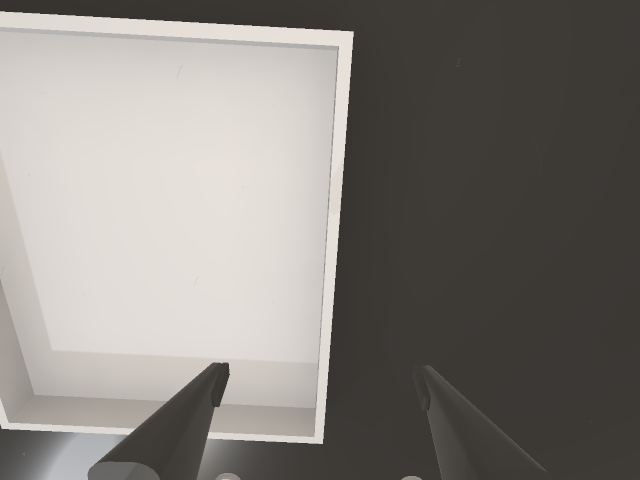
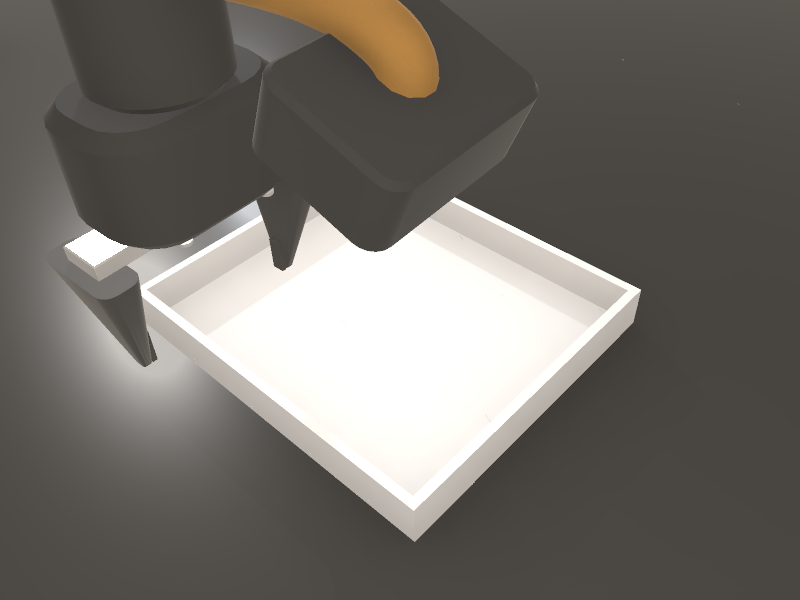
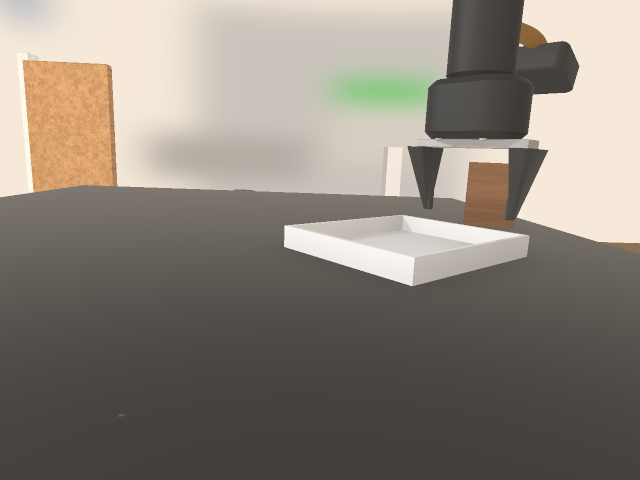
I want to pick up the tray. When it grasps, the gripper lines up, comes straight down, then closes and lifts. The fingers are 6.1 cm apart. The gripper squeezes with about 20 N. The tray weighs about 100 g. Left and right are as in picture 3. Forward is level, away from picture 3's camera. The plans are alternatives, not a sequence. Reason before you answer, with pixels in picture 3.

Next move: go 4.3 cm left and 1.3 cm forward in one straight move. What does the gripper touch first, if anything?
Path of the gripper's tip: [466, 214] to [405, 209]
Height above the table: 4.4 cm to 4.4 cm
Nothing is in the way.
Answer: Nothing

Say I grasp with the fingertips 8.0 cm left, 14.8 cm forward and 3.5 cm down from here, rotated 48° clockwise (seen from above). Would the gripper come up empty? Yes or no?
Open fingertips: [344, 230] and [346, 221]
Their height above the table: 0.9 cm
Way in: a finger hits the tray at [347, 220].
Answer: Yes
